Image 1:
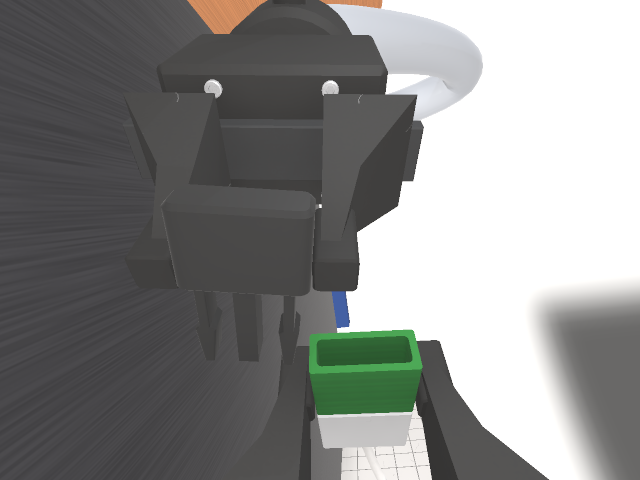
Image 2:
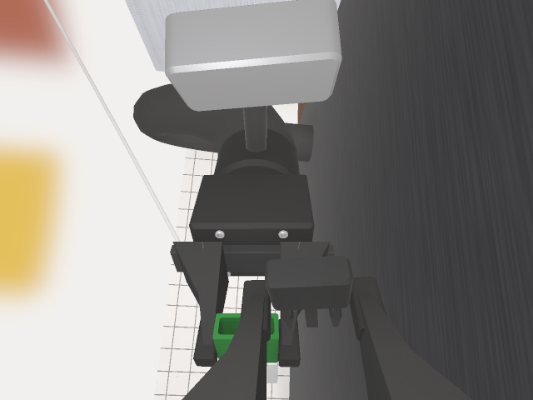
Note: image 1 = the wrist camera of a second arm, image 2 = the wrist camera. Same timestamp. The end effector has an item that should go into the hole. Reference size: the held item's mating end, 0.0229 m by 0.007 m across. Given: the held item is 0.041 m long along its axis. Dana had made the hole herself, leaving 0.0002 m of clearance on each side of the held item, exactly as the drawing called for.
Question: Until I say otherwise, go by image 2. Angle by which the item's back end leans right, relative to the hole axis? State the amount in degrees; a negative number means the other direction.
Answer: -7
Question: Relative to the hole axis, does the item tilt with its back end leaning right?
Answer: no
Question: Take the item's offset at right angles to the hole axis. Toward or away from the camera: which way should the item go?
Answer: Toward the camera
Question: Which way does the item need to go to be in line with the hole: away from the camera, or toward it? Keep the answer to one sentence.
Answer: It needs to go toward the camera.
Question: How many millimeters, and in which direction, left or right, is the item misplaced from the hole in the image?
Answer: 27.1 mm, right
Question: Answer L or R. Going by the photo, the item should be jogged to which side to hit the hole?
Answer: L
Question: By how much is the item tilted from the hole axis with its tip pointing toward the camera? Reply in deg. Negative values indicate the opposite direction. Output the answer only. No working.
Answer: -8
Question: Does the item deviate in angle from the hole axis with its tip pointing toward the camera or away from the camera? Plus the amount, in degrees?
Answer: away, 8 degrees
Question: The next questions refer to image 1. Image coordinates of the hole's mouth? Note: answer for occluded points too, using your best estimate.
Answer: x=363, y=350
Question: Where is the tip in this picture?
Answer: x=251, y=350
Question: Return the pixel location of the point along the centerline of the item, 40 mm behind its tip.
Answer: x=241, y=203
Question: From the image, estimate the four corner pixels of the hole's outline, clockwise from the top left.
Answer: x=316, y=339, x=407, y=335, x=413, y=362, x=316, y=366
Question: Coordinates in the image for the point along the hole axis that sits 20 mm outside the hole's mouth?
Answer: x=363, y=298
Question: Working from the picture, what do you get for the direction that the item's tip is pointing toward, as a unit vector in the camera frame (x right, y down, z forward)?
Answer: [-0.06, 0.84, 0.54]
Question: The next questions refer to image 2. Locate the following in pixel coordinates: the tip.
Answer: x=311, y=319
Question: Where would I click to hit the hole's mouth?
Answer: x=246, y=325
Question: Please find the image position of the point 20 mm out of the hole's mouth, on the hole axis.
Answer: x=243, y=299
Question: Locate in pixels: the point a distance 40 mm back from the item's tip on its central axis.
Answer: x=307, y=272
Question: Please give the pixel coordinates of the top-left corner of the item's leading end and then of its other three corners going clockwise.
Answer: x=286, y=311, x=336, y=309, x=338, y=327, x=287, y=328
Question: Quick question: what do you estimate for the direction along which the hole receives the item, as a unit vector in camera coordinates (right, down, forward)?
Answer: [0.01, 0.77, 0.64]
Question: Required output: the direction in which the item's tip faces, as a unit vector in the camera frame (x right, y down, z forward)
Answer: [0.15, 0.66, 0.73]
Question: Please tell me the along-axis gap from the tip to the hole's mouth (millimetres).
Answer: 3.9 mm
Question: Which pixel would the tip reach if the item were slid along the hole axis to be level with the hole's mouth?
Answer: x=311, y=323
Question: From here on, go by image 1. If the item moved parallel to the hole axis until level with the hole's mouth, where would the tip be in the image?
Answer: x=254, y=359
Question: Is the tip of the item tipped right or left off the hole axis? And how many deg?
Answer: left, 9 degrees
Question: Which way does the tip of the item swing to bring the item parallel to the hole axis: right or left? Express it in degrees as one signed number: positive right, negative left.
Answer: 9
